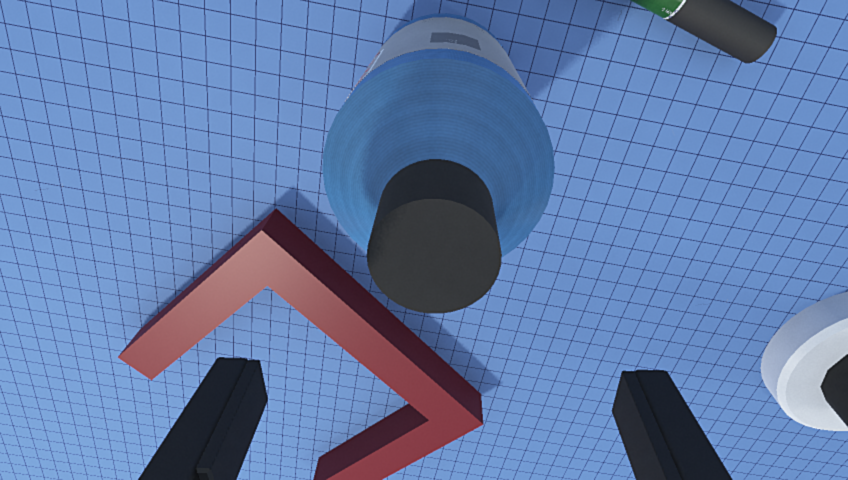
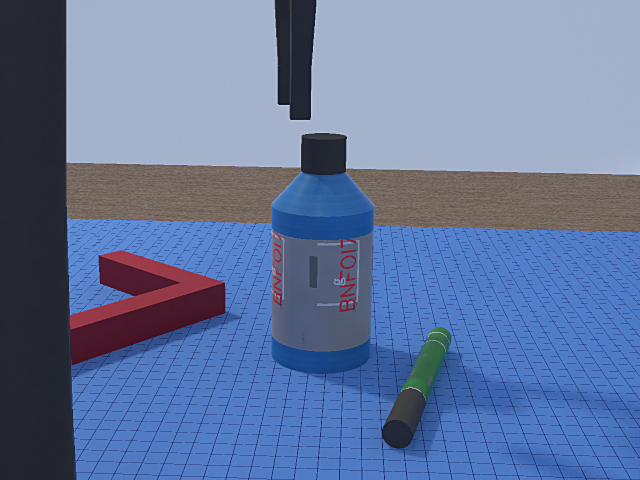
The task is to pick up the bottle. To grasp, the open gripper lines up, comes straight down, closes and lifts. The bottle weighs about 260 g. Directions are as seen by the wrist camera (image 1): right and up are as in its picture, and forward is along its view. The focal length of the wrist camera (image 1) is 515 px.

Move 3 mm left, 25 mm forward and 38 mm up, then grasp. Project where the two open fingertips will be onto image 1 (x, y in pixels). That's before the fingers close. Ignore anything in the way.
[285, 201] and [566, 206]

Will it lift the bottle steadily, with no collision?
Yes.
